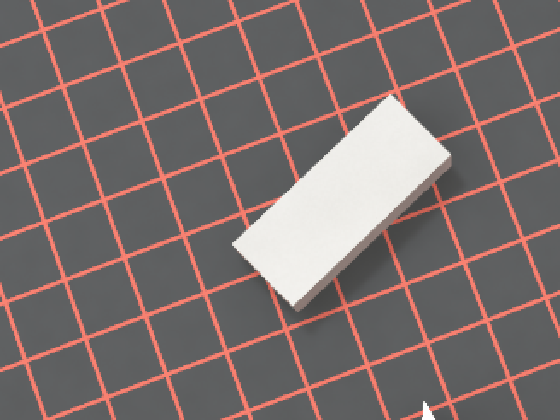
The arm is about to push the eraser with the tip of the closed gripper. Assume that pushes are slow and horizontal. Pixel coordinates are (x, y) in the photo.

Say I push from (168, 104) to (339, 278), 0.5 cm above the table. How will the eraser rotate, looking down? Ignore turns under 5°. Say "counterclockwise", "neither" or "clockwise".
counterclockwise
